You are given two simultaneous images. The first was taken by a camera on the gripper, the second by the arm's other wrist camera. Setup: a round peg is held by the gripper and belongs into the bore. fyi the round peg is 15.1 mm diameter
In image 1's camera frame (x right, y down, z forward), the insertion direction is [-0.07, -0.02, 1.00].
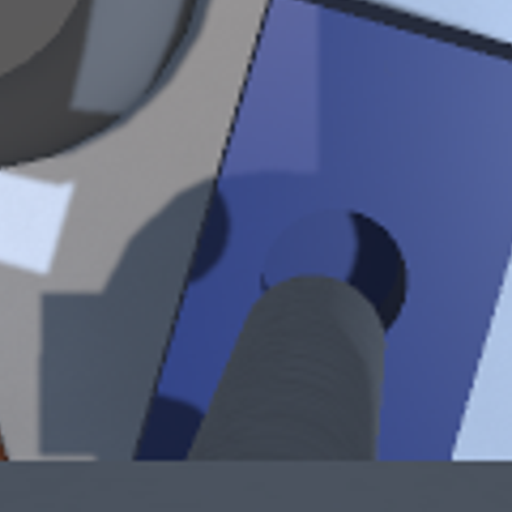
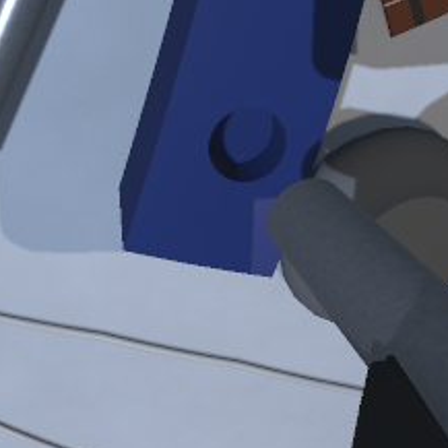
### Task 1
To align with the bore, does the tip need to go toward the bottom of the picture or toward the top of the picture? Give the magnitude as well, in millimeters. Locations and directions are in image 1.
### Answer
Down, 2.2 mm
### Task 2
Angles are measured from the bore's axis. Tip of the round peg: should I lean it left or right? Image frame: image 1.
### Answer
Left.
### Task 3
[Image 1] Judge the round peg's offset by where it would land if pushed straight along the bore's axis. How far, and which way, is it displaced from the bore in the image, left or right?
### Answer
3.6 mm left
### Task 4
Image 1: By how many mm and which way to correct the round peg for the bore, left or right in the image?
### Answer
3.6 mm right
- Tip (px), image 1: (312, 347)
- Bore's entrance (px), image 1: (334, 282)
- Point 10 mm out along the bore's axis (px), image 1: (337, 302)
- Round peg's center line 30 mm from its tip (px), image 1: (289, 442)
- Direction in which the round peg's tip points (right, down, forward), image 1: [0.02, 0.00, 1.00]
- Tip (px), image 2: (306, 215)
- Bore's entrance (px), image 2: (247, 145)
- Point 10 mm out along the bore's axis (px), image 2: (257, 159)
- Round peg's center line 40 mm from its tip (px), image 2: (413, 331)
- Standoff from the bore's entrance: 35.9 mm
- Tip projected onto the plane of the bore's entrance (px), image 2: (262, 153)
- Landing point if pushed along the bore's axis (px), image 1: (306, 265)
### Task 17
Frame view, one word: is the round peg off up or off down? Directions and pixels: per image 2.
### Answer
down
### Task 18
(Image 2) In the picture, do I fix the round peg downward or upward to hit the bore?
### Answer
Fix it upward in the picture.
